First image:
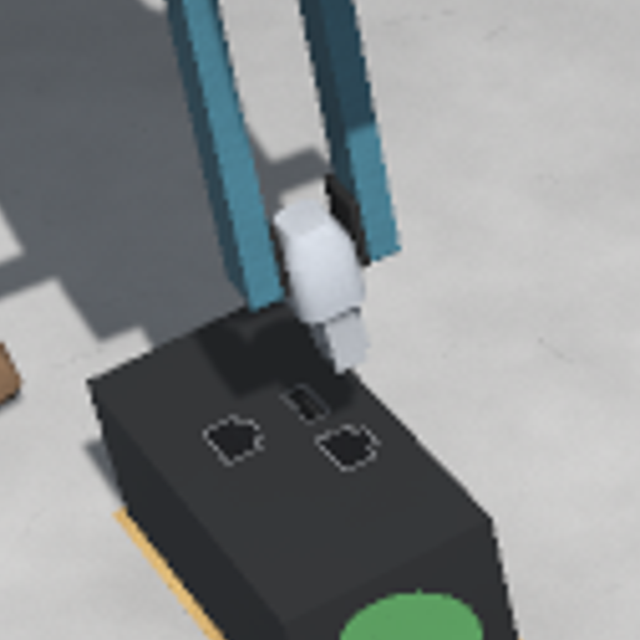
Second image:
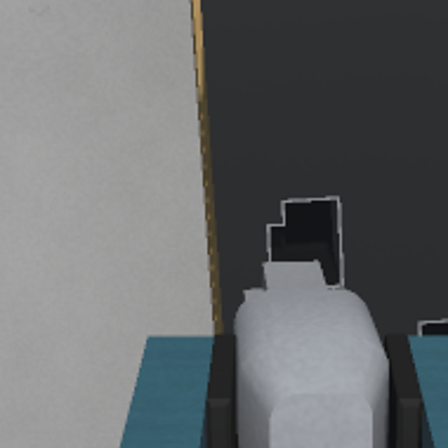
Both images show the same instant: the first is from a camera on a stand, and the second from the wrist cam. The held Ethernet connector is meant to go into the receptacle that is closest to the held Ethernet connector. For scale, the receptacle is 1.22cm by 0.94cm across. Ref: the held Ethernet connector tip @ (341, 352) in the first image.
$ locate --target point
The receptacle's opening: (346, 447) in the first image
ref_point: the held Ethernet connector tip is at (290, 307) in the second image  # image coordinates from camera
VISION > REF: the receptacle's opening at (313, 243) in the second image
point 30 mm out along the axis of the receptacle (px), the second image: (328, 329)
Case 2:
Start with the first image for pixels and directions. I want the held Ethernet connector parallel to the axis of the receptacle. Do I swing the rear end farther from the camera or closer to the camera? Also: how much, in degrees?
0.9° farther
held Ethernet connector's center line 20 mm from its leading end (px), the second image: (306, 378)
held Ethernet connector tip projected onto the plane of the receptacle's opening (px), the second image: (283, 244)
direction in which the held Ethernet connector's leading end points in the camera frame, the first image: [0.20, 0.77, 0.60]
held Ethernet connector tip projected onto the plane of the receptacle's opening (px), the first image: (363, 440)
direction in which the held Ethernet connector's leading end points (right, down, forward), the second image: [-0.07, -0.21, 0.98]
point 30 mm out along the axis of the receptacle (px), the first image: (317, 334)
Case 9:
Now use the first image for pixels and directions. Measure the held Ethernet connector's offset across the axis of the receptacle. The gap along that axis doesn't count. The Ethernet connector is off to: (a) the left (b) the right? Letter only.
b
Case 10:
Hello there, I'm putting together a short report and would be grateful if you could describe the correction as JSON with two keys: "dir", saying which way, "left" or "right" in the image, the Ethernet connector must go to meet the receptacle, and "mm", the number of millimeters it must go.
{"dir": "left", "mm": 3.8}
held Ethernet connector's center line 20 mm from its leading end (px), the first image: (319, 276)
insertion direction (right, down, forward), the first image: [0.17, 0.79, 0.59]
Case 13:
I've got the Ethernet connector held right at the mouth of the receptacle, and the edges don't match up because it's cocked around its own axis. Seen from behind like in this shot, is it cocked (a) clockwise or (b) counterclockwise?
a
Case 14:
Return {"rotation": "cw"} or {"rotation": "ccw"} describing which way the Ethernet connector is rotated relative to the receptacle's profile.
{"rotation": "cw"}
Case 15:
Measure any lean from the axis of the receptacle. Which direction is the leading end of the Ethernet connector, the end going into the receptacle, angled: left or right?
right
